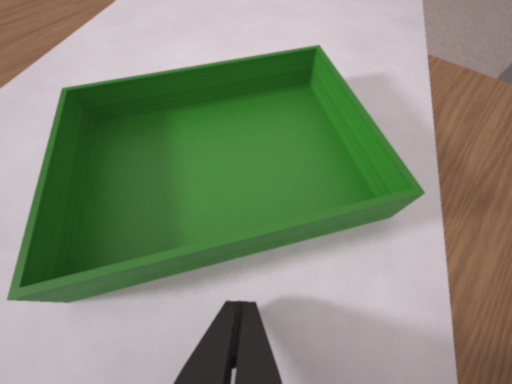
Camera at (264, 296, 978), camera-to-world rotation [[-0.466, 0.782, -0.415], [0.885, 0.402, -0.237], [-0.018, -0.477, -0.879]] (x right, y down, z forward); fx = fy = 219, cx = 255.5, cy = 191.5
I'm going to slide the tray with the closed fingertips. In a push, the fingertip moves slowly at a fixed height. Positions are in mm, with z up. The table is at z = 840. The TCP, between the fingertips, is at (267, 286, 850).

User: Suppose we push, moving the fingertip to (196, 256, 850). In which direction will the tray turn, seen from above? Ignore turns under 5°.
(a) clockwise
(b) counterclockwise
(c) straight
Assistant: b

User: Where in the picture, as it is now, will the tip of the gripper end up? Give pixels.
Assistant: (254, 179)

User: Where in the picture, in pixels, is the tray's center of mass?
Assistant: (219, 155)

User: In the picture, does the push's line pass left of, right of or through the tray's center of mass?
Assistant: Right of it
